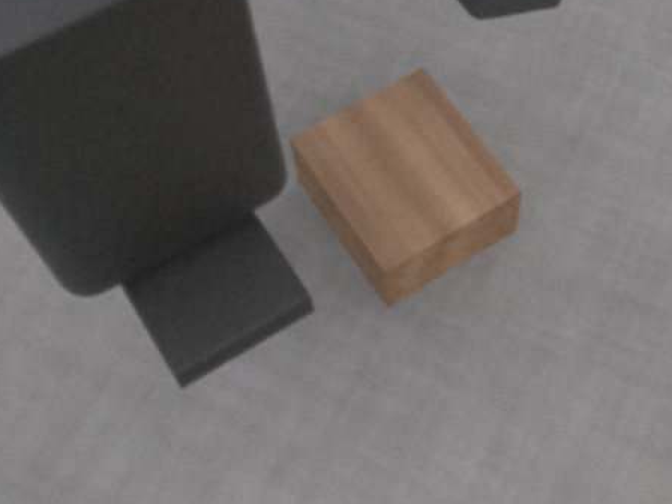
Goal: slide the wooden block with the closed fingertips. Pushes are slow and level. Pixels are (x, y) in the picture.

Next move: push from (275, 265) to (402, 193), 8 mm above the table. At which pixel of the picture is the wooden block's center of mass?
(405, 186)

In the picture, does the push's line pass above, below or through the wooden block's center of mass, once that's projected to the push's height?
Through it

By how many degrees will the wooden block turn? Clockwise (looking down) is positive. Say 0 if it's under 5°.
0
